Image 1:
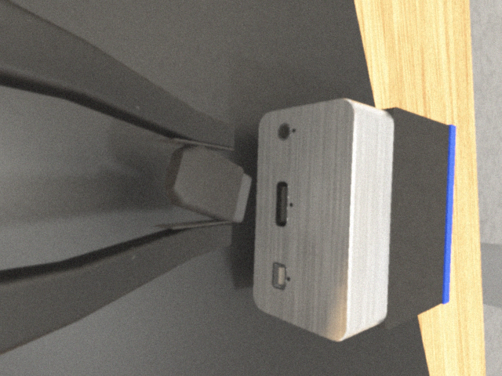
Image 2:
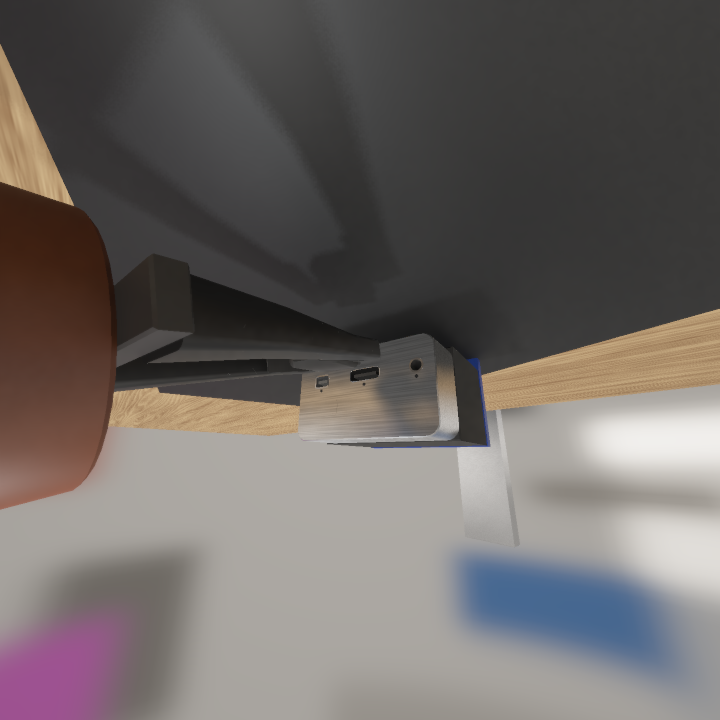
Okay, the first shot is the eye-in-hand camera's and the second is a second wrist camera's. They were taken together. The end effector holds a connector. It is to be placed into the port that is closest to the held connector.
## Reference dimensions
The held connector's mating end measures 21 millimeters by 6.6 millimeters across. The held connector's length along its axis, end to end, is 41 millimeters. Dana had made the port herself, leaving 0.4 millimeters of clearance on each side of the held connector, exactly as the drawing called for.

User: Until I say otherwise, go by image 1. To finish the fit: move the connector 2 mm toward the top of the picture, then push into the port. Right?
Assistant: Not yet. That move goes the wrong way. Swing the connector's rear end 15 deg toward the bottom of the picture and 13 deg to the far side, pivoting on its tip. Move the connector 2 mm toward the bottom of the picture. Then slide it straight in.

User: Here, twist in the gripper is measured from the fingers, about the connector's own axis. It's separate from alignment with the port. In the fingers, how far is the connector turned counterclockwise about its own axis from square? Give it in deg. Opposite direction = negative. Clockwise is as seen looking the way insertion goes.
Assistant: -2

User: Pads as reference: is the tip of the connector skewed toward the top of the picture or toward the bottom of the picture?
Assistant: down
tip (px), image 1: (241, 199)
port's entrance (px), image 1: (281, 204)
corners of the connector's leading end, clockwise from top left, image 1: (241, 176), (252, 176), (242, 223), (230, 221)
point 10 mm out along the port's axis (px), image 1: (266, 204)
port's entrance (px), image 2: (364, 374)
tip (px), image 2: (342, 362)
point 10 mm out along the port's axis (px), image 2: (354, 370)
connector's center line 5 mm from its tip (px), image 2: (339, 361)
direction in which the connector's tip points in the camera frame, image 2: [0.31, 0.11, 0.94]
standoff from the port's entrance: 25 mm
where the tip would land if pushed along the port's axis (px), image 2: (367, 373)
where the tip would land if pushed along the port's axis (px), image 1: (281, 199)

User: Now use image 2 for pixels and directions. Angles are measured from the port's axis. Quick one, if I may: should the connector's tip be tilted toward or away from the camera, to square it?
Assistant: Toward

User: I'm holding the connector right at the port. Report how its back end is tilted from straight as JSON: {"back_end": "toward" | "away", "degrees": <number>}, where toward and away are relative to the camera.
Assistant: {"back_end": "toward", "degrees": 20}
